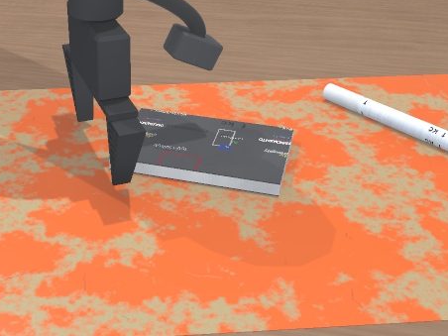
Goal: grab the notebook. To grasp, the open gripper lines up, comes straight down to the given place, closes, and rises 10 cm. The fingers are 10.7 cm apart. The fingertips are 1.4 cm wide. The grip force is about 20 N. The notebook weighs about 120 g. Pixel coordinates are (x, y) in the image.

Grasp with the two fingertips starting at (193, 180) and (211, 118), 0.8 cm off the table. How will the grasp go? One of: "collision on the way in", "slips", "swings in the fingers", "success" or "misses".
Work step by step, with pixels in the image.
Way in: clear.
The fingers overlap it by 0.4 cm from their tips.
Width at the pads: 9.1 cm
Once gripped, the pads press on it head-on.
Weight: about 120 g
Center of mass: (204, 148), 0.2 cm horizontally from the middle of where it's gripped
The pads can hold that.
Answer: success
